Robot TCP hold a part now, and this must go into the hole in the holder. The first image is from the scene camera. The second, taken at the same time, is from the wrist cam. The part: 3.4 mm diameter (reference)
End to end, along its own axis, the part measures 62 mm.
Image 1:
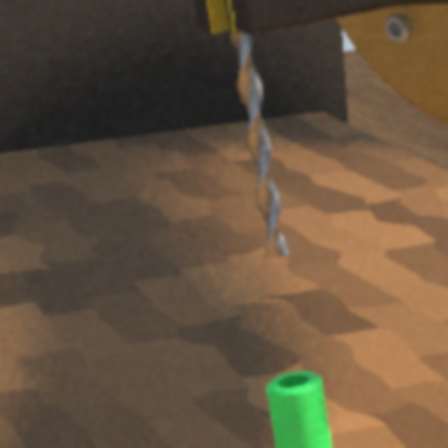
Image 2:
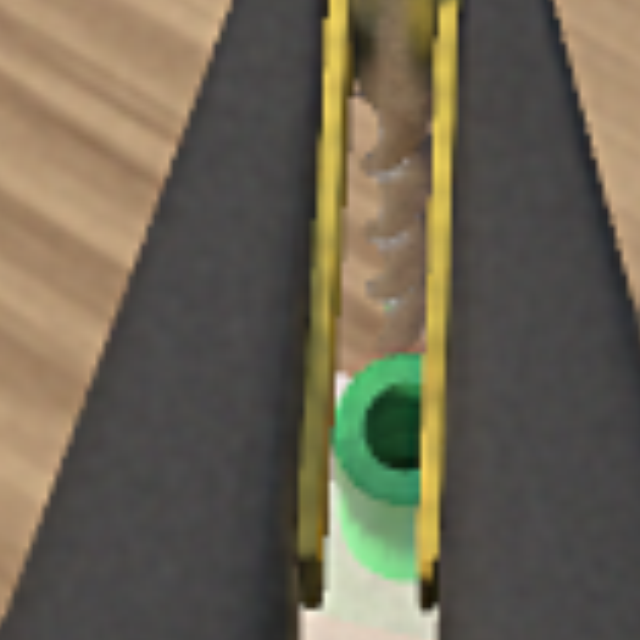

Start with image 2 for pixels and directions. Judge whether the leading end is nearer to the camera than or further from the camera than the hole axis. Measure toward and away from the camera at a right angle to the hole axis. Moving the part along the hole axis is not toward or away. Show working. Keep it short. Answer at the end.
Image 2: leading end at (401, 330), hole at (406, 426)
Image 1: leading end at (277, 255), hole at (293, 381)
Let g be the gap along the axis, d the offset away from image 2's camera, and s the offset to the right in image 2
s ≈ -0.1 mm
In image 2 it looks 4.5 mm out along the axis: 0.26 g + 0.96 d = 4.5
In image 1 it looks 18.4 mm out along the axis: 0.93 g - 0.28 d + 0.24 s = 18.4
Solving: g = 19.6 mm, d = -0.6 mm
So: Nearer
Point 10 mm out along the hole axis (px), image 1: (283, 318)
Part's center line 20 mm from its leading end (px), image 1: (256, 124)
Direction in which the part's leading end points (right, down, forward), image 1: [0.12, 0.96, 0.26]
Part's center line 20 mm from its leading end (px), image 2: (398, 192)
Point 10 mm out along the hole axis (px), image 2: (405, 373)
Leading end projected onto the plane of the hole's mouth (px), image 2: (404, 438)
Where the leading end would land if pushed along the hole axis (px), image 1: (297, 379)
